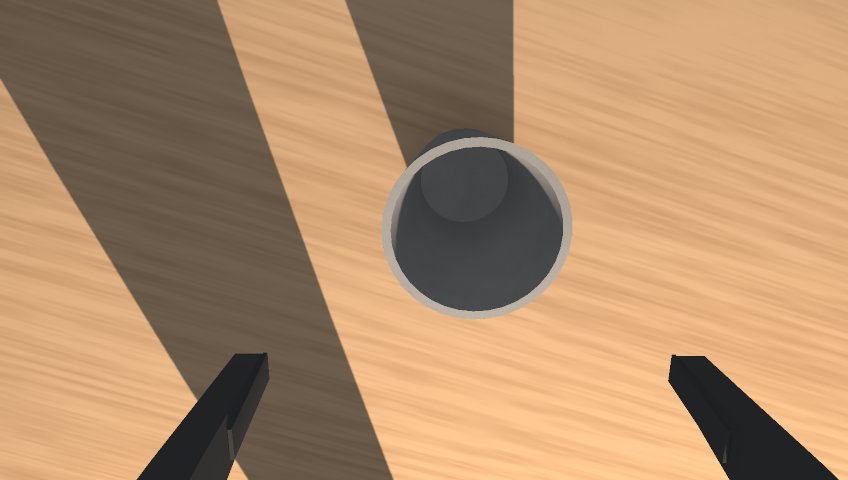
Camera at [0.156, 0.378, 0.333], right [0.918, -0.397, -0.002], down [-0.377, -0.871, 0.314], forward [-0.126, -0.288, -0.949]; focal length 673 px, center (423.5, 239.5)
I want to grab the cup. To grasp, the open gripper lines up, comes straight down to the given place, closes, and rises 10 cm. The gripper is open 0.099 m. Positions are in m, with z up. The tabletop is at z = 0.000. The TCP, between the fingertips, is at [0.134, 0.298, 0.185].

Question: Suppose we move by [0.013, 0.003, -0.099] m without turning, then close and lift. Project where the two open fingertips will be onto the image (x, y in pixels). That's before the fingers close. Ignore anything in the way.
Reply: [351, 219] and [610, 220]

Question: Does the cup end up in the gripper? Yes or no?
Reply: Yes
